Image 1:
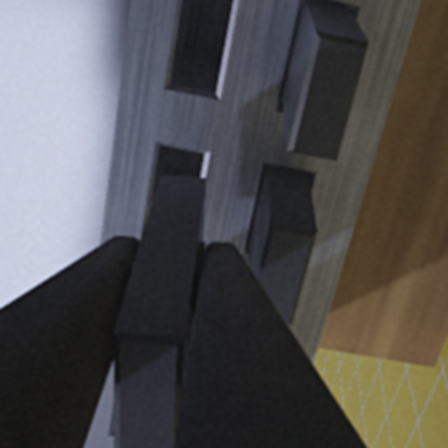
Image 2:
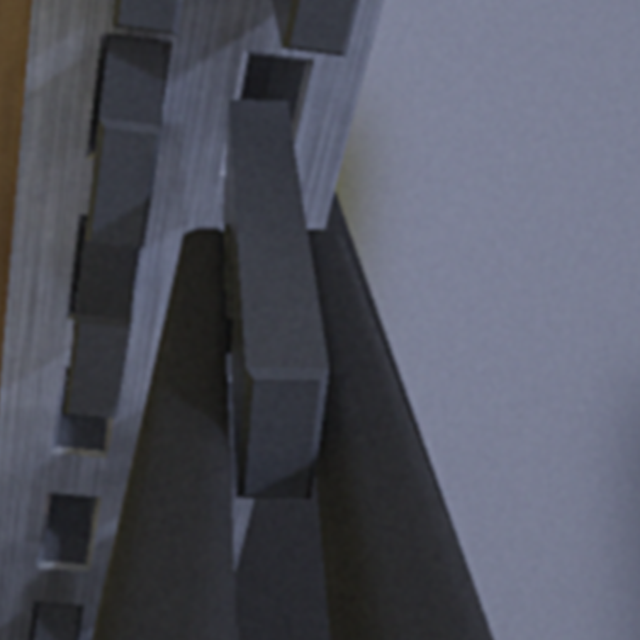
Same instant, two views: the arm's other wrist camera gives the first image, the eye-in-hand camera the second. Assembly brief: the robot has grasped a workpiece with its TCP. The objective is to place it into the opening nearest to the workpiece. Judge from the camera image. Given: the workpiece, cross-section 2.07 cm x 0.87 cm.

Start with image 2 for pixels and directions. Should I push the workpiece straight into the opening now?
Not yet. Swing the workpiece's back end 2 degrees to the near side, pivoting on its tip. Twist it 7 degrees clockwise, as seen from its back end. Shift the workpiece 2.7 mm right and 0.6 mm to the far side. Then push it straight in.
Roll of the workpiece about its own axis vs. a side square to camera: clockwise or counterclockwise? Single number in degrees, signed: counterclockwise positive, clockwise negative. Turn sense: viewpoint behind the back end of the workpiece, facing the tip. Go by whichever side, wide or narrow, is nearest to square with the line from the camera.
-8
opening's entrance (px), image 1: (174,197)
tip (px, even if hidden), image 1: (182,223)
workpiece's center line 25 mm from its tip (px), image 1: (170,286)
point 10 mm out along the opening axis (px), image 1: (168,218)
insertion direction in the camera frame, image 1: [-0.01, -0.44, 0.90]
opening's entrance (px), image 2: (265,118)
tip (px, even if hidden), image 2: (253,155)
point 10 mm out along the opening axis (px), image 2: (270,150)
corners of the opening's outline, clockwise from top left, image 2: (248,56), (307,63), (281,177), (226,170)
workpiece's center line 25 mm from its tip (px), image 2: (263,260)
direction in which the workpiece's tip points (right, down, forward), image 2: [0.00, -0.54, 0.84]
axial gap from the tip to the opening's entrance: 11.6 mm
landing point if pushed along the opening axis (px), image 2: (248,118)
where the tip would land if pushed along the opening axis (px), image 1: (187,198)
